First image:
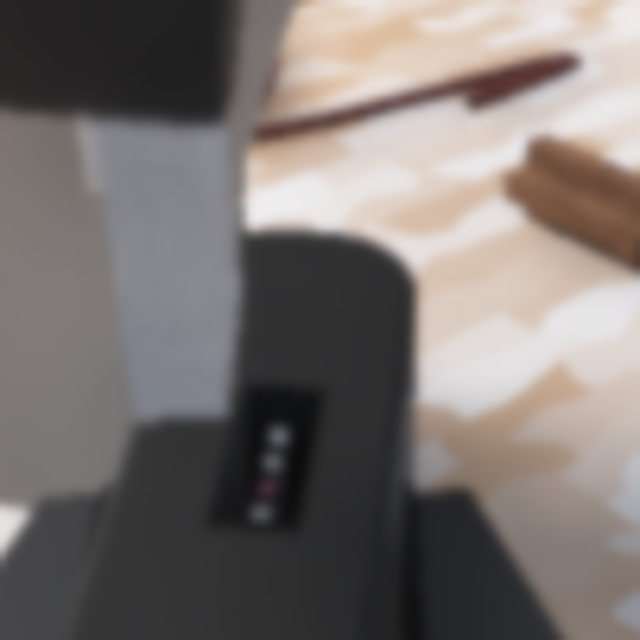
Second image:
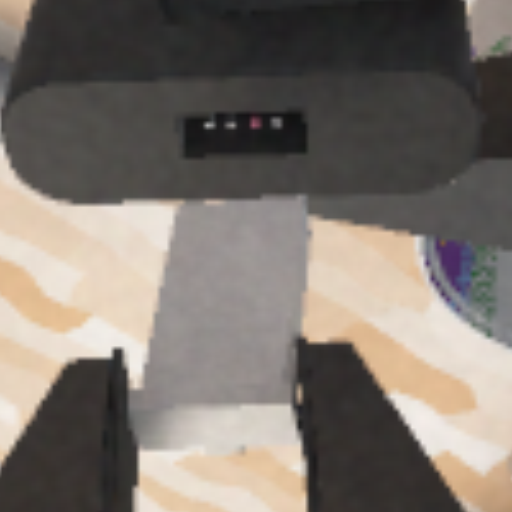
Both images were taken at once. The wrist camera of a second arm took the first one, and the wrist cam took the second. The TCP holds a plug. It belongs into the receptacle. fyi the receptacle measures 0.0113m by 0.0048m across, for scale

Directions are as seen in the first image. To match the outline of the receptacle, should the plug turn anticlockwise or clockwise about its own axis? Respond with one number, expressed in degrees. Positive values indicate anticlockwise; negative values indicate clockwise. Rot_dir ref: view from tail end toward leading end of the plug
-6
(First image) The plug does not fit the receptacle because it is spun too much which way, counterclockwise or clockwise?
counterclockwise
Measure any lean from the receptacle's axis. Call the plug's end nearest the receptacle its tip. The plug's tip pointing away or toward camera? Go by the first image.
toward
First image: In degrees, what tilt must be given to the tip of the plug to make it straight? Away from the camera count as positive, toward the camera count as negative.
+4°
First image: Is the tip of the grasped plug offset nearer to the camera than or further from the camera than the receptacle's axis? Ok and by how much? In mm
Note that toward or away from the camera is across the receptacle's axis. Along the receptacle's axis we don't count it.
Further, 0.6 mm
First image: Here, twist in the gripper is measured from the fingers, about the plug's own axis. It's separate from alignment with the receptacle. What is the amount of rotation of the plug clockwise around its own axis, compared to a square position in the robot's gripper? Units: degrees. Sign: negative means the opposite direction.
-7
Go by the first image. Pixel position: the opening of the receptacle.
[269, 453]
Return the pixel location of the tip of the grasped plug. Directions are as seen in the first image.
[190, 354]
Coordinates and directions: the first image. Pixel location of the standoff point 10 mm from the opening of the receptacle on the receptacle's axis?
[260, 304]
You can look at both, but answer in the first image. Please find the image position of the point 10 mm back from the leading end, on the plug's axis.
[171, 181]
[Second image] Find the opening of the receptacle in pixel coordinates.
[242, 134]
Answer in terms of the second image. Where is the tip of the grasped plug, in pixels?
[244, 216]
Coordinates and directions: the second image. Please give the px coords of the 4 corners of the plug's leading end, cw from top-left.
[177, 201], [303, 193], [311, 231], [188, 238]
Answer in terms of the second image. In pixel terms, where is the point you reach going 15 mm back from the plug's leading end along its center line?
[225, 348]
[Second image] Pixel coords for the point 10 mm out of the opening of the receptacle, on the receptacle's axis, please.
[237, 209]
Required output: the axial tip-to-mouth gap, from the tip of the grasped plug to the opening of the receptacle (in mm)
6.6 mm
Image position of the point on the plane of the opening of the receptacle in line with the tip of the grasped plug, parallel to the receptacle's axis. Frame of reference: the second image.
[247, 167]
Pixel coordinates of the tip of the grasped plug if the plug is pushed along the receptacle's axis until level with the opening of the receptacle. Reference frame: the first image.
[199, 451]
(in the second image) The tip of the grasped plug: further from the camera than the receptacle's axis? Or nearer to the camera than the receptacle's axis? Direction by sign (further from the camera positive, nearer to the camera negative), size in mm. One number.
3.7
